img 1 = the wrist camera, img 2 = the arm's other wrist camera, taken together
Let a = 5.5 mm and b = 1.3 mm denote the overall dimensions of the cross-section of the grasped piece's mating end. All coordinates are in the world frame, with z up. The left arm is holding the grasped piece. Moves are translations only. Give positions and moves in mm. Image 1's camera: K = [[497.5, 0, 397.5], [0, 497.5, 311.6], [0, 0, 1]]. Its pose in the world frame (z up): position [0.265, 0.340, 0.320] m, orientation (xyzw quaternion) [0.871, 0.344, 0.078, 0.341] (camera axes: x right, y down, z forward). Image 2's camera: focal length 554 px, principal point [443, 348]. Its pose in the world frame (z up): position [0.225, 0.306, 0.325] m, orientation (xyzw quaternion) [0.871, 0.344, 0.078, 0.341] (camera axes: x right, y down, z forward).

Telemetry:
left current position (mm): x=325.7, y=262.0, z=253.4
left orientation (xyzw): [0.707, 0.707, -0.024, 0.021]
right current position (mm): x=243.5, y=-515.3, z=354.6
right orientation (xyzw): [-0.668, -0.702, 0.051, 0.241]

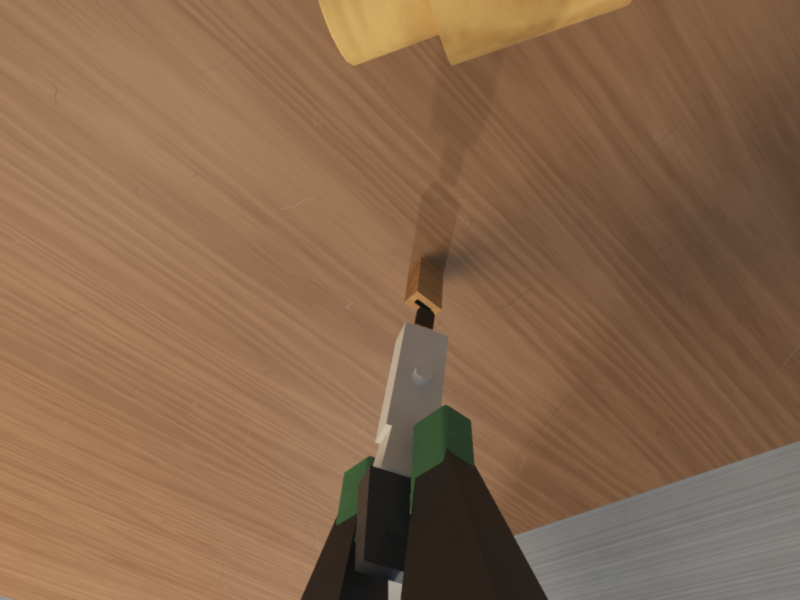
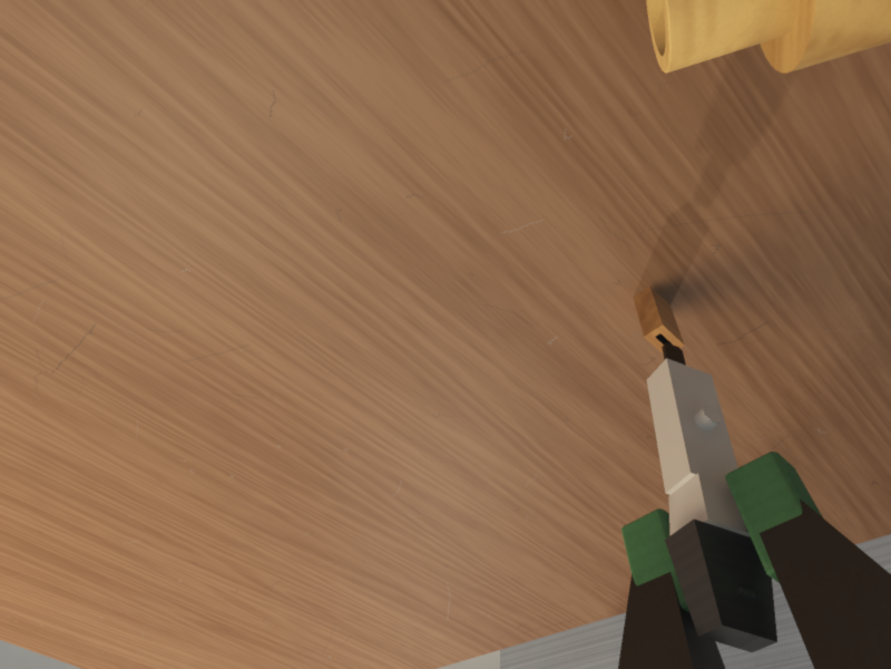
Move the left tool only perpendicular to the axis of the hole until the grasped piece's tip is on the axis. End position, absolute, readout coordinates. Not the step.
x=325.4, y=260.7, z=253.4
